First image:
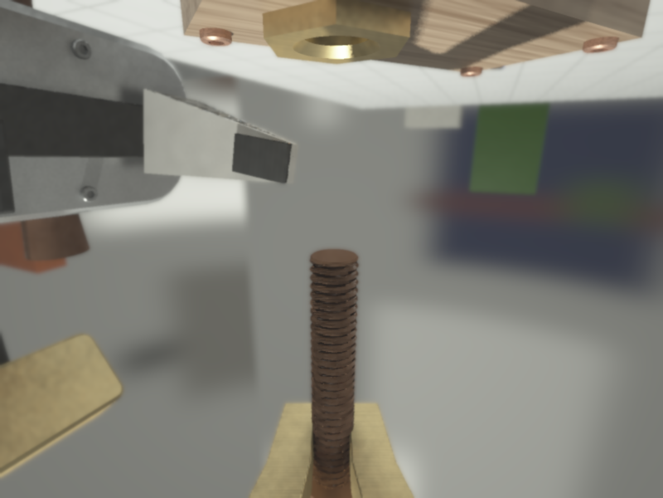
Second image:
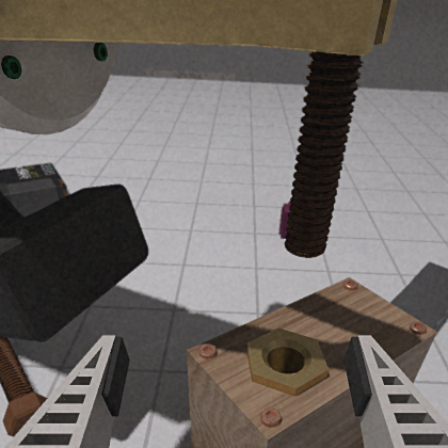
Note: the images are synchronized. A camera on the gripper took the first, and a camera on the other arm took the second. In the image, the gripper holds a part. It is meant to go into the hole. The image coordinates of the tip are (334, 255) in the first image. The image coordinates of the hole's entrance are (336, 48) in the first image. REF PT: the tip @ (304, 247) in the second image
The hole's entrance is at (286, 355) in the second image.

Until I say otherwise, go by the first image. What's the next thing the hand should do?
It's lined up and straight, so push it straight in.
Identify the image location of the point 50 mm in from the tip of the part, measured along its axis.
(332, 428)
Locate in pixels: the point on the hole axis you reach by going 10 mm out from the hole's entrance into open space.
(336, 102)
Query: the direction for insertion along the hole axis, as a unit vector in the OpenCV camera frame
[0.00, -0.96, -0.29]
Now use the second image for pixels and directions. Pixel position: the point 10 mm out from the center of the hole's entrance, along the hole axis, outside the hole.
(290, 334)
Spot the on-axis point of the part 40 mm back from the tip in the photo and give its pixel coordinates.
(330, 88)
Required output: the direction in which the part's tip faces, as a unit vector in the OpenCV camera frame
[-0.04, 0.76, 0.65]
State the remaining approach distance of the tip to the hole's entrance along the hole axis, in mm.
43.2 mm
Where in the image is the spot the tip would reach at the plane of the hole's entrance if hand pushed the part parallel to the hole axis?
(286, 356)
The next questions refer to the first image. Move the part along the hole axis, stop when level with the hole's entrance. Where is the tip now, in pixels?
(334, 48)
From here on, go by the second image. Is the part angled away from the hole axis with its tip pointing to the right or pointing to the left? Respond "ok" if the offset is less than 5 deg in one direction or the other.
ok
